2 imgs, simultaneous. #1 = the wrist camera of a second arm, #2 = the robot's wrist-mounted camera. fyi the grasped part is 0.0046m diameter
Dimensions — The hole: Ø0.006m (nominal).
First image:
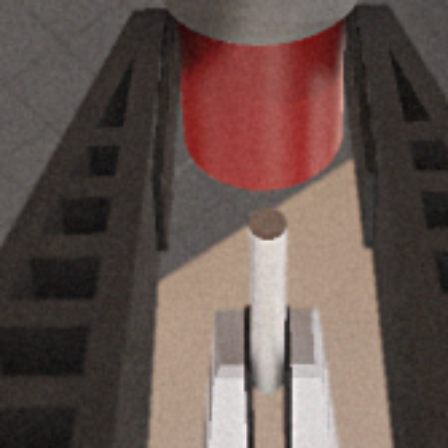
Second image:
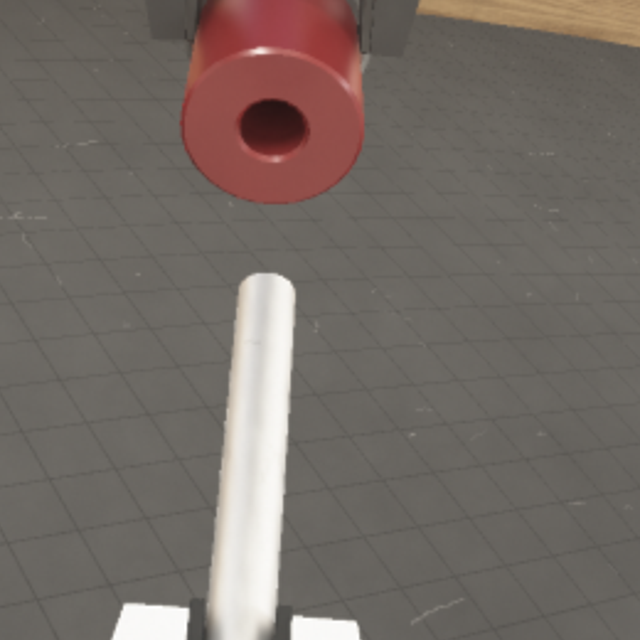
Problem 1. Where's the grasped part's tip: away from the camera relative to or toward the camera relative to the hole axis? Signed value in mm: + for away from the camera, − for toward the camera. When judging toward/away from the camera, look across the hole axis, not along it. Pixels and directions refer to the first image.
4.2
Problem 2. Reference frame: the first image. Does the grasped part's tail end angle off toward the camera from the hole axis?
No
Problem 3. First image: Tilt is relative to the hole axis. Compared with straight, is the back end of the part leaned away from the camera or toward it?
Away from the camera
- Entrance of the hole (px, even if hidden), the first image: (262, 132)
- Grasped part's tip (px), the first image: (267, 223)
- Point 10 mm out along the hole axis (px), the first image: (263, 194)
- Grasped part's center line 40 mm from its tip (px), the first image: (267, 378)
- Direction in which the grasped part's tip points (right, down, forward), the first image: [-0.03, -0.65, -0.76]
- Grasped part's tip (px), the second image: (266, 293)
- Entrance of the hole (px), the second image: (272, 130)
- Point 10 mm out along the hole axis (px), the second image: (268, 185)
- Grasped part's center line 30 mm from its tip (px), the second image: (242, 599)
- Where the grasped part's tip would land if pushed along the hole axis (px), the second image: (274, 169)
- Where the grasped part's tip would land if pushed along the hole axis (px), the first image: (266, 104)
